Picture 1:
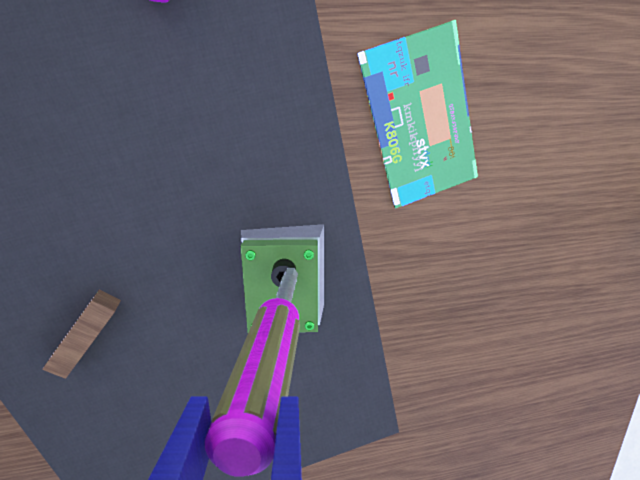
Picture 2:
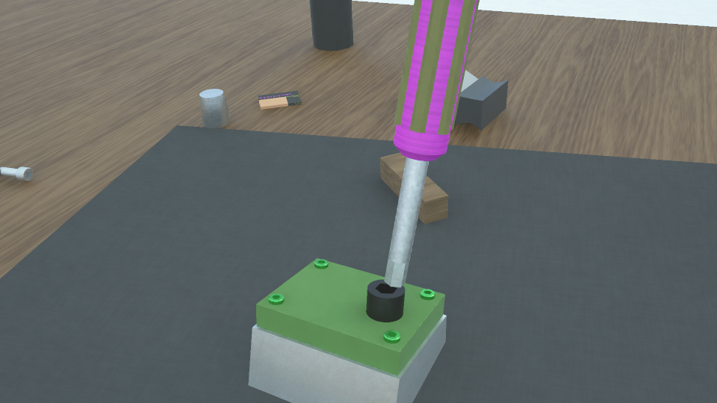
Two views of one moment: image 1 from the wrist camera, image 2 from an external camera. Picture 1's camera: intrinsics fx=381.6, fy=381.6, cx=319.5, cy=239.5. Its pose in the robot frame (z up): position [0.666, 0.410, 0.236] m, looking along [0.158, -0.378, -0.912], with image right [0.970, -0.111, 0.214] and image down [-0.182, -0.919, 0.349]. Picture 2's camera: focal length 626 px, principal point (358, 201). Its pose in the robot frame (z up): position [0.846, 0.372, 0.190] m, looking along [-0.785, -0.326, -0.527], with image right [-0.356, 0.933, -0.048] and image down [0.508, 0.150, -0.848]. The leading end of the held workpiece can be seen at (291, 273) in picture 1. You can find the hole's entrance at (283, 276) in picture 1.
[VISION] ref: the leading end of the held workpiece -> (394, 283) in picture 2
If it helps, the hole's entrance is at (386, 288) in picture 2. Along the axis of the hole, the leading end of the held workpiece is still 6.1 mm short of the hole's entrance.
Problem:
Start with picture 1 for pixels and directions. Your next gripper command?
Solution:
Swing the held workpiece's tail end 4 degrees to the right and 4 degrees further from the camera, pivoting on its tip. Shift the held workpiece 4.1 mm to the left and 5.9 mm further from the camera. Then push it straight in.
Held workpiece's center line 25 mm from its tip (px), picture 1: (285, 291)
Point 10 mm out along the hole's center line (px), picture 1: (282, 285)
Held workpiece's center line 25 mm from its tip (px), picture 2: (406, 219)
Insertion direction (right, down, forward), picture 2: [-0.04, 0.93, 0.37]
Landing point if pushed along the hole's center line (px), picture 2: (393, 298)
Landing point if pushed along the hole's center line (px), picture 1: (291, 268)

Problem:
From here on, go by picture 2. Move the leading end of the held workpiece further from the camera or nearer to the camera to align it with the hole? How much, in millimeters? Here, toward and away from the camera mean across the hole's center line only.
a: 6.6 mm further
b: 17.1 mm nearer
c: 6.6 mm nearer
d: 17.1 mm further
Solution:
a

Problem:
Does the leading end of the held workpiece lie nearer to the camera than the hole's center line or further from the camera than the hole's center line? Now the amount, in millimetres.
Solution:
6.6 mm nearer
